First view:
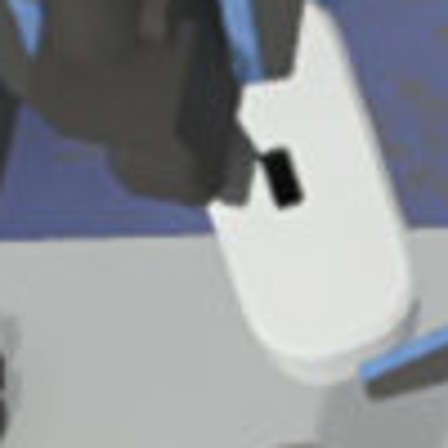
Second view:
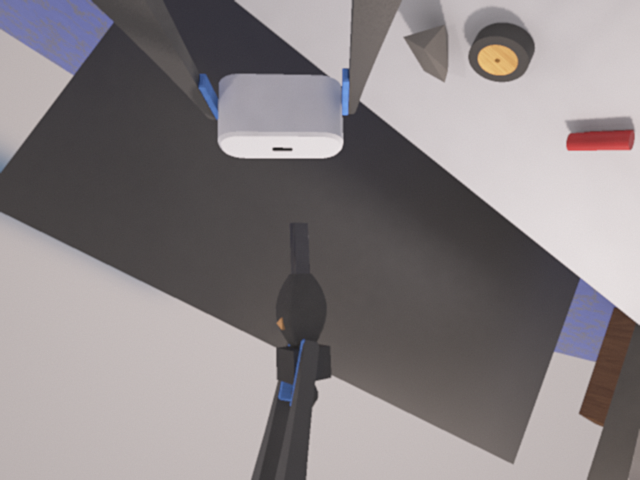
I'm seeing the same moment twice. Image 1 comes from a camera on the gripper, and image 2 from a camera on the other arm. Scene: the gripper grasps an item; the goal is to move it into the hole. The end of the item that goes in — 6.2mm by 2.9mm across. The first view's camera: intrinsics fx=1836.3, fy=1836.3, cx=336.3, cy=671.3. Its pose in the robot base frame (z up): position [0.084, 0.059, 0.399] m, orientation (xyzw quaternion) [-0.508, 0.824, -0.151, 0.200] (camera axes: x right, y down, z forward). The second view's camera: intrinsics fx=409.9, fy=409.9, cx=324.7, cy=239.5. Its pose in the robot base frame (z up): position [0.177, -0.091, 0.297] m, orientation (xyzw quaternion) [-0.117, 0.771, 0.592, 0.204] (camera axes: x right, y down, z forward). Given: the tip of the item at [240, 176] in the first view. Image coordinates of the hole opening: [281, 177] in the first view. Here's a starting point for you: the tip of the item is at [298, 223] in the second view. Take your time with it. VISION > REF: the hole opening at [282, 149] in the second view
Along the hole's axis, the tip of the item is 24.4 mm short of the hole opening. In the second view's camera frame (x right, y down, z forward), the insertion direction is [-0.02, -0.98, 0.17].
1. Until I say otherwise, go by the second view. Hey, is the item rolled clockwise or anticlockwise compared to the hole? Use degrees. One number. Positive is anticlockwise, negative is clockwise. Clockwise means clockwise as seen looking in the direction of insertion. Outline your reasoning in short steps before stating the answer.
Across its tip, its midline runs from [291, 222] to [306, 223]
Matched to the hole, that would run from [289, 223] to [308, 222]
So it's rolled about 32° clockwise
=> -32

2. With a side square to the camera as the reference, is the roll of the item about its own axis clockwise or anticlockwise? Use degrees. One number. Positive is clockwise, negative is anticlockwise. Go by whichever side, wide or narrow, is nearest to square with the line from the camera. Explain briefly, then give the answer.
Across its tip, its midline runs from [291, 222] to [306, 223]
Square to the camera, that would run from [289, 223] to [308, 222]
So it's rolled about 33° clockwise
=> 33

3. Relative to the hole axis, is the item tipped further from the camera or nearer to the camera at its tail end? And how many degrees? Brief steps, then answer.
If it were straight, the item would be seen about 78° from end-on
It's seen about 81° from end-on
Its tail end leans 81 - 78 = 3° further from the camera, so its tip points nearer to the camera
=> 3° further

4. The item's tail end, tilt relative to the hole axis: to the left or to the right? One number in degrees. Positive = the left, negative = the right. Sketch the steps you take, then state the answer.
Tip at [298, 223]
30 mm back along its center line: [301, 314]
If it were straight, that would be at [300, 314]
The difference has a component of 2.1 px to the right
At about 3.1 px/mm, that's 2.1 / 3.1 = 0.7 mm
Its tail end leans asin(0.7 / 30) = 1° that way, so its tip points to the left
=> -1

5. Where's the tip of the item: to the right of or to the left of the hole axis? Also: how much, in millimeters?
5.3 mm right

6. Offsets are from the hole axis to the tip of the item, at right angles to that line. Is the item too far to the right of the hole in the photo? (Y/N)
Y

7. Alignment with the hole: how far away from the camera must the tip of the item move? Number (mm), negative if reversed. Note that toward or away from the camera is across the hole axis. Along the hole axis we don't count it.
-3.7

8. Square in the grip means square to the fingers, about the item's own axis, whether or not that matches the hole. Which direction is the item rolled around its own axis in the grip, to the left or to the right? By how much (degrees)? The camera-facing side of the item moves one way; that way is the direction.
16° right
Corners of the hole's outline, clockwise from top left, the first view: [258, 155], [286, 145], [304, 200], [277, 210]
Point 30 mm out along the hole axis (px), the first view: [253, 94]
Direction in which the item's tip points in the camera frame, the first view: [0.12, -0.05, 0.99]
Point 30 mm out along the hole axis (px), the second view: [282, 237]
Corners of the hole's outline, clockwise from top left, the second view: [272, 147], [291, 147], [292, 151], [272, 151]
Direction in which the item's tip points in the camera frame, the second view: [-0.04, -0.99, 0.11]
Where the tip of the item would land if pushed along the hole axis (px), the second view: [298, 153]
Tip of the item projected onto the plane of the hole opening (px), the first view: [265, 234]
